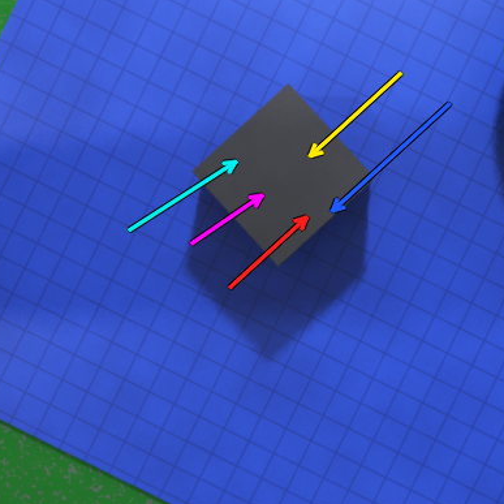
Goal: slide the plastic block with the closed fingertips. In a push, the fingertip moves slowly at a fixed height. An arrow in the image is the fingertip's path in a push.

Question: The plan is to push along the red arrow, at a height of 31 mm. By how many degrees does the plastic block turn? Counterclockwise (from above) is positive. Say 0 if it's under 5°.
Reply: 32
